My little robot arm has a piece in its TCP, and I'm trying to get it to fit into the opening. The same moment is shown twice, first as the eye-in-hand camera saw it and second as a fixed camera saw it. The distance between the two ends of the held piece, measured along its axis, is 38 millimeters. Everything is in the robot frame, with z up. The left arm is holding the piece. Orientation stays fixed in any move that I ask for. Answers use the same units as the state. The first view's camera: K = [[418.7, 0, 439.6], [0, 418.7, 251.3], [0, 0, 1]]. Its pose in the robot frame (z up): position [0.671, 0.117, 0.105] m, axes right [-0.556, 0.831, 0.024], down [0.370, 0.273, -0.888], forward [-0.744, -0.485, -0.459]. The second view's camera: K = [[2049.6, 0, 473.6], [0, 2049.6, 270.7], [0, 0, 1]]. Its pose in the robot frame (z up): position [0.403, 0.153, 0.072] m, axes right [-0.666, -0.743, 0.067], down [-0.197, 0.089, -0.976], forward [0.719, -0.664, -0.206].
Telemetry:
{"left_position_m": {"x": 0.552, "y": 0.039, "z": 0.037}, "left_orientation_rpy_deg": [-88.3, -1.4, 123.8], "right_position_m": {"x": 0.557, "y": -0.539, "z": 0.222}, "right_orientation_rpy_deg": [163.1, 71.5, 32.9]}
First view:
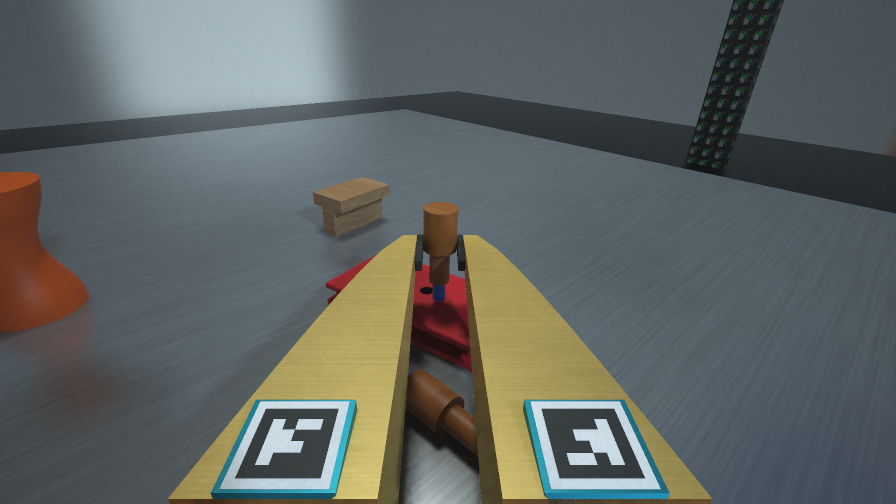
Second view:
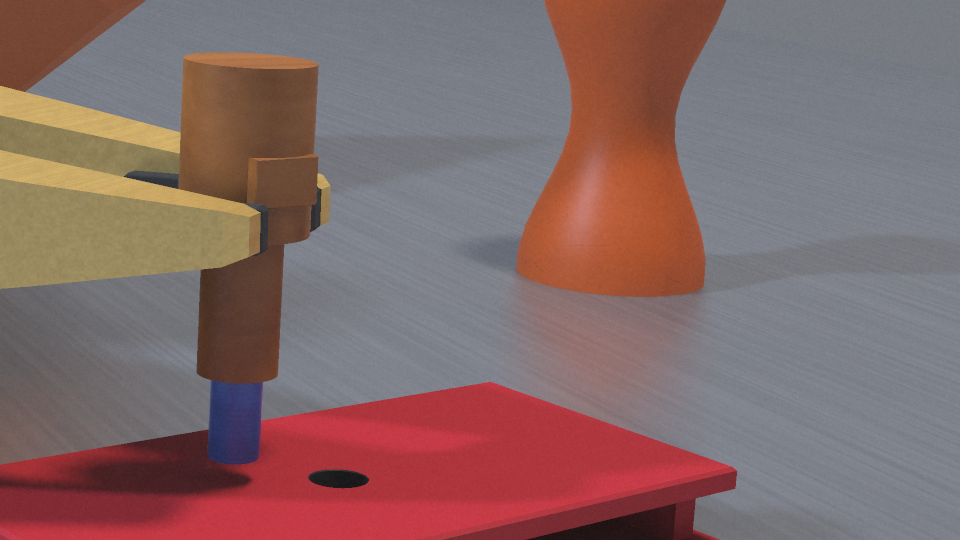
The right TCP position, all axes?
{"x": 0.557, "y": -0.539, "z": 0.222}
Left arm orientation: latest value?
[-88.3, -1.4, 123.8]
